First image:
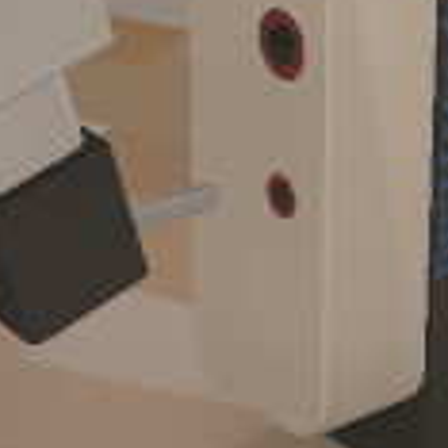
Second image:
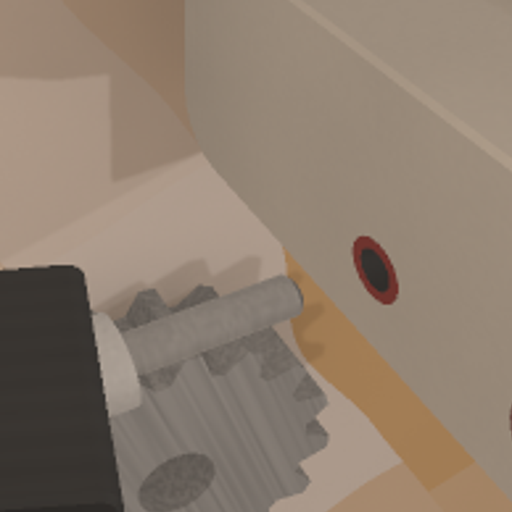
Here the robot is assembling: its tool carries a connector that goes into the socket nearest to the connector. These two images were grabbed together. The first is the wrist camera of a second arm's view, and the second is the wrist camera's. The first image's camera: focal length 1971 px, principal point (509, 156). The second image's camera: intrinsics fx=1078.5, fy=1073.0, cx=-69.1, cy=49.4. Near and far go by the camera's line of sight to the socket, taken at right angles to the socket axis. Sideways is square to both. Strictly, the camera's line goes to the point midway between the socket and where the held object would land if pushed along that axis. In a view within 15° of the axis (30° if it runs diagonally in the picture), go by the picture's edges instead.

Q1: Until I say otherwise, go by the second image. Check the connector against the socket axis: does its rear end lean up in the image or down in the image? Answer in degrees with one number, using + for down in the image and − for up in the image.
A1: +1.9

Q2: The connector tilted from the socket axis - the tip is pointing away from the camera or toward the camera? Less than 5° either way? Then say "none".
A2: none

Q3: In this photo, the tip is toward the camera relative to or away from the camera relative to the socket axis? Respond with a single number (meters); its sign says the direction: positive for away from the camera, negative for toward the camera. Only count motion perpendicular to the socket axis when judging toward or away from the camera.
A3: -0.0033

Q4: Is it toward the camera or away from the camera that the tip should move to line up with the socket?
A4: away

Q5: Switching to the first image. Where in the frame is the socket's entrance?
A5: (281, 196)

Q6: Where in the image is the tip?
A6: (213, 195)

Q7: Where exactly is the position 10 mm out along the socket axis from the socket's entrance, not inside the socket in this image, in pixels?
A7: (225, 213)

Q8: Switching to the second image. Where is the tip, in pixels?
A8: (295, 292)

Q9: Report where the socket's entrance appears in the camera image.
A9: (375, 270)

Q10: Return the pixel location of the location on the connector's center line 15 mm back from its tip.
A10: (148, 347)

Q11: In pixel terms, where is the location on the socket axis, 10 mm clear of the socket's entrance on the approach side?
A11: (283, 300)

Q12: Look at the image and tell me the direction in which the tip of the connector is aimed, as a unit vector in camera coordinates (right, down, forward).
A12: [0.94, -0.29, 0.17]

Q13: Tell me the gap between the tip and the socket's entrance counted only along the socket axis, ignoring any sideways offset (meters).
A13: 0.0101 m

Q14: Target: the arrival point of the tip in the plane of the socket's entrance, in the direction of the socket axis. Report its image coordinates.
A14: (390, 261)

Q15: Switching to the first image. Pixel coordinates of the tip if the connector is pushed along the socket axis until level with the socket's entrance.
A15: (269, 178)

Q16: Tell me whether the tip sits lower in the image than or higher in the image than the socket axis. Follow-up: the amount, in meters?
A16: higher, 0.0030 m

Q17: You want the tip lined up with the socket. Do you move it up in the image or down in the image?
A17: down
